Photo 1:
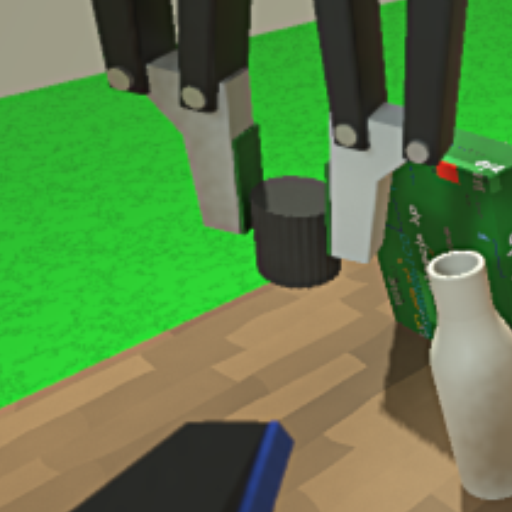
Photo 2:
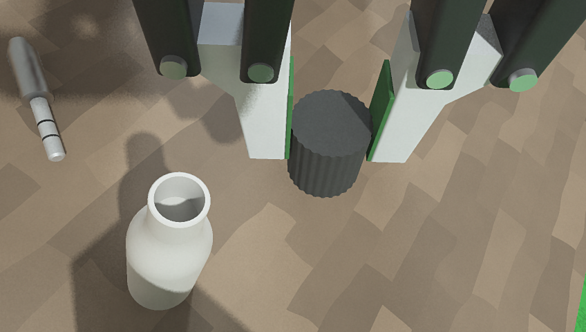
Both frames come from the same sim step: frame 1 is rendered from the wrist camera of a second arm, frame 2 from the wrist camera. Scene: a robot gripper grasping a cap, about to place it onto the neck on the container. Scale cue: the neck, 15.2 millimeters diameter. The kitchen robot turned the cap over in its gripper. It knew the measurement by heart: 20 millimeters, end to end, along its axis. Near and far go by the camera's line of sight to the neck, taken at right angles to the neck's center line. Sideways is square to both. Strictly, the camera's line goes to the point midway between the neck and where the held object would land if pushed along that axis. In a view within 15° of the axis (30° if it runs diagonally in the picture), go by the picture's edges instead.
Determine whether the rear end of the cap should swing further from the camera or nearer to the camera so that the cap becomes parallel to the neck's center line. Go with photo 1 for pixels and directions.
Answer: Further
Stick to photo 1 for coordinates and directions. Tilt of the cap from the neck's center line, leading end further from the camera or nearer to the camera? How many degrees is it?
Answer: 8° further
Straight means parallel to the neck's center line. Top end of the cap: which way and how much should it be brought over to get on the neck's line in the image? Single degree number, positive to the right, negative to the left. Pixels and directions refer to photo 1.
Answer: -14°
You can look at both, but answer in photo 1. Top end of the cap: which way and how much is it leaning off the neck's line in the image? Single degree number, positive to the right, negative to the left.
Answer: 14°
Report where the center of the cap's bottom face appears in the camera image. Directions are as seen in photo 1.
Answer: (299, 266)
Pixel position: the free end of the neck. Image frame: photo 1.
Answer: (455, 264)
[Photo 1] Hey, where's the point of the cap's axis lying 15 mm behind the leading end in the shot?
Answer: (297, 214)
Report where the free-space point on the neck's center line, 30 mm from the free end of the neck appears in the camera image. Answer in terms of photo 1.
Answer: (432, 157)
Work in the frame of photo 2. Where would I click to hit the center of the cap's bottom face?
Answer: (322, 165)
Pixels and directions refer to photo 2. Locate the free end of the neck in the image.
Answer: (180, 198)
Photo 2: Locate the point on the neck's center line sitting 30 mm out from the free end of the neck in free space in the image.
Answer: (194, 134)
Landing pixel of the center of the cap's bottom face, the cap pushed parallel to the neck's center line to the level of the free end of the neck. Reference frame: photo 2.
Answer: (313, 177)
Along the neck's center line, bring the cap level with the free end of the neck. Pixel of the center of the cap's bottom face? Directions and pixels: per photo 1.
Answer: (307, 289)
